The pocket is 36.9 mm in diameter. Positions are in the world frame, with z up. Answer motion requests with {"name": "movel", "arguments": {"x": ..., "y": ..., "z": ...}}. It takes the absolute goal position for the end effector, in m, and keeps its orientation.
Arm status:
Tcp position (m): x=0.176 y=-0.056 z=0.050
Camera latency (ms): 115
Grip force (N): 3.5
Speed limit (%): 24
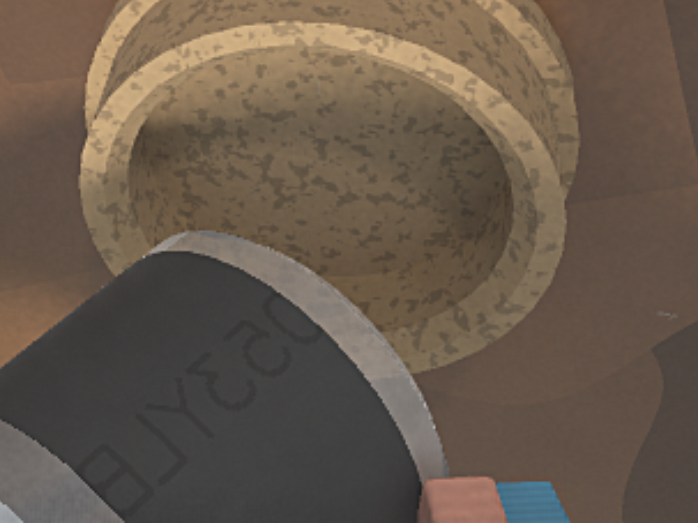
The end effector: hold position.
{"name": "movel", "arguments": {"x": 0.176, "y": -0.056, "z": 0.050}}
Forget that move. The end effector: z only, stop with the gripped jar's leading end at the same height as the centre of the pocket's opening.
{"name": "movel", "arguments": {"x": 0.176, "y": -0.056, "z": 0.037}}
